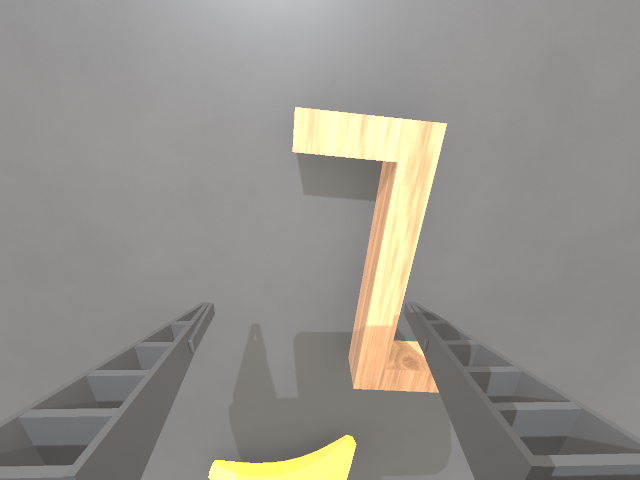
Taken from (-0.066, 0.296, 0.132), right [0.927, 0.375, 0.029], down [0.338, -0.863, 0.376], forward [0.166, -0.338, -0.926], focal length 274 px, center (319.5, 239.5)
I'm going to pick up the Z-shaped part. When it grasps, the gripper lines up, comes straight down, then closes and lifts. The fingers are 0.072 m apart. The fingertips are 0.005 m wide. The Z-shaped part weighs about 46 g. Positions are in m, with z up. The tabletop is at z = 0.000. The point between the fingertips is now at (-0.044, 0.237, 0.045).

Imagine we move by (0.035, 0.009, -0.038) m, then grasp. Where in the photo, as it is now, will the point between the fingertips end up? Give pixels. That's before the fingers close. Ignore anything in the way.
(380, 270)

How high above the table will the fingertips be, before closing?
0.007 m

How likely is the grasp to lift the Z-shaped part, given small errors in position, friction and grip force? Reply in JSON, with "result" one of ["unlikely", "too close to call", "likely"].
{"result": "likely"}

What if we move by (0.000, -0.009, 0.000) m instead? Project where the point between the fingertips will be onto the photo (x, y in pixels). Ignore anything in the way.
(302, 325)

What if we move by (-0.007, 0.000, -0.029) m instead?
(297, 266)
